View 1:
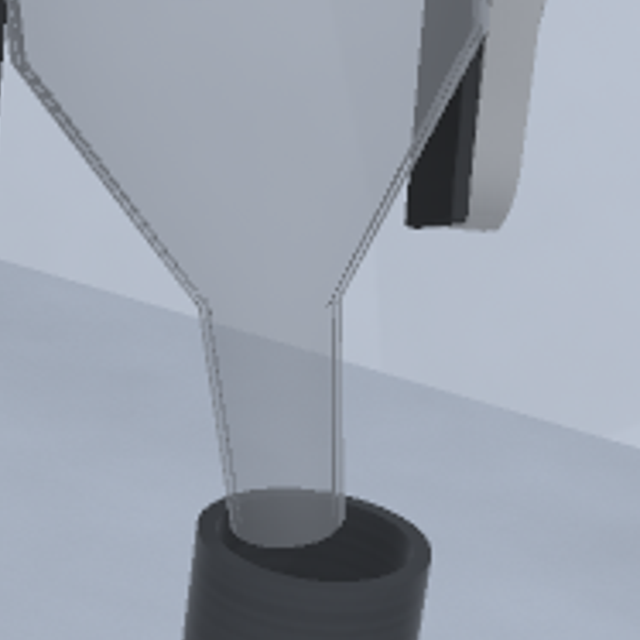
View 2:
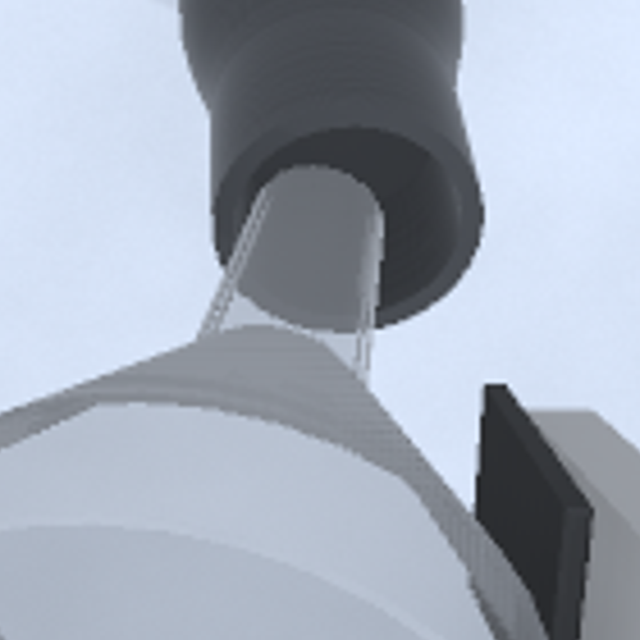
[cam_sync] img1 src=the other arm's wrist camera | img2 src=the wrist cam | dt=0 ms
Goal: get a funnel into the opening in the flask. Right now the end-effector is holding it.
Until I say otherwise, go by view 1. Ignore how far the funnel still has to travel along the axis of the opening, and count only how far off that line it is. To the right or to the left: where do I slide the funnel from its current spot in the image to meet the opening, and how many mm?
To the right, 3.0 mm
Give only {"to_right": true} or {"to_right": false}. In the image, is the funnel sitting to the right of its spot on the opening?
{"to_right": false}
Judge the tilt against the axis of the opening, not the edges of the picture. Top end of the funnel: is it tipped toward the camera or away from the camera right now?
toward
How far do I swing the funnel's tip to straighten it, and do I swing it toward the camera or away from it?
3°, toward the camera
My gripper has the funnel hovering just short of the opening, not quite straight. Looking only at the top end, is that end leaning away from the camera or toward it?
Toward the camera.
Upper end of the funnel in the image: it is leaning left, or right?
left
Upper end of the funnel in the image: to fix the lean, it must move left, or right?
right
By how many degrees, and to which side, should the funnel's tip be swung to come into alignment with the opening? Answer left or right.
11 degrees, left
